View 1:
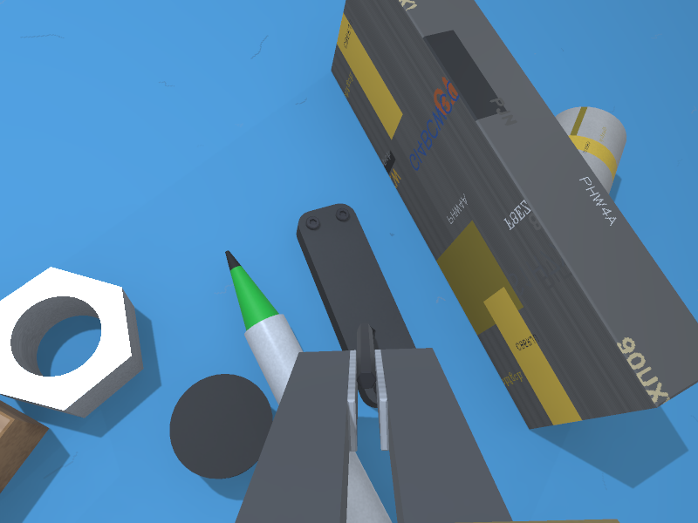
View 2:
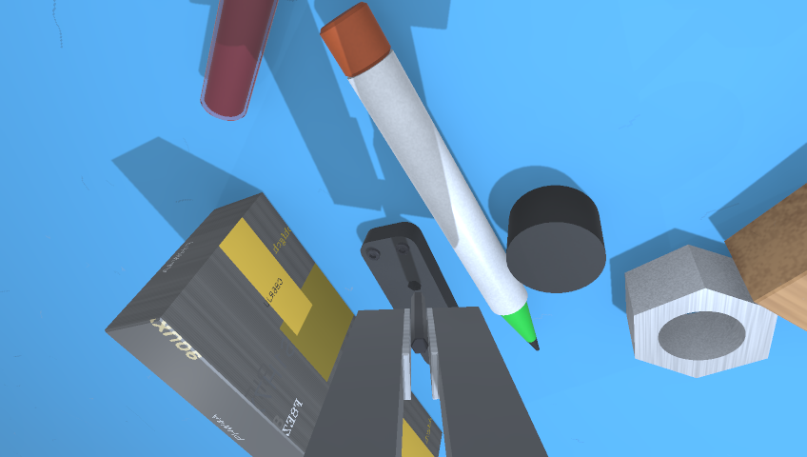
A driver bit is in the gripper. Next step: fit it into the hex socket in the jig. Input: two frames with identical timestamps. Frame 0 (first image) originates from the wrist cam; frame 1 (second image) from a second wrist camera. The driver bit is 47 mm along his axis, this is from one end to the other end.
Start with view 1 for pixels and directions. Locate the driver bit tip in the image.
(364, 329)
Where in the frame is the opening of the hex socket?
(368, 333)
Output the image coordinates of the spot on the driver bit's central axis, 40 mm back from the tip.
(366, 370)
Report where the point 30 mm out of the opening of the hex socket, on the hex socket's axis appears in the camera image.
(390, 307)
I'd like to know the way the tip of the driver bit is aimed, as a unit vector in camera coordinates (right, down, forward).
[0.02, -0.14, 0.99]
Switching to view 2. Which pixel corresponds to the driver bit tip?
(417, 297)
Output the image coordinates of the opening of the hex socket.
(414, 285)
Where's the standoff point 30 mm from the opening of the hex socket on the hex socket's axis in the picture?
(396, 348)
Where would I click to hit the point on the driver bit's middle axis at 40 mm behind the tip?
(419, 336)
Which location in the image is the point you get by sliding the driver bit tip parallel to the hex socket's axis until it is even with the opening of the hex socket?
(421, 285)
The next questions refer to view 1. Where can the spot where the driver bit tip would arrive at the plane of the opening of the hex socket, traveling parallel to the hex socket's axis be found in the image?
(360, 334)
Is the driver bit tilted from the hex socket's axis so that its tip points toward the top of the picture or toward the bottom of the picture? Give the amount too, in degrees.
Up, 31°
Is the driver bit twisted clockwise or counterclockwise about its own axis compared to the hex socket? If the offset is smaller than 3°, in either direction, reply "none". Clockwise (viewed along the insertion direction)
Clockwise
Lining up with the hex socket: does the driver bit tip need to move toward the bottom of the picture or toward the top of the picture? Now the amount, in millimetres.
Up, 1 mm
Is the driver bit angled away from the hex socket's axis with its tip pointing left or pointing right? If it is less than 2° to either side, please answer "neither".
Right
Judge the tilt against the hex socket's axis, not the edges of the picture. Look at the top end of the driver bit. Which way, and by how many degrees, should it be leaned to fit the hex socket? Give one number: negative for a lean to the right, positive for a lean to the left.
-10°
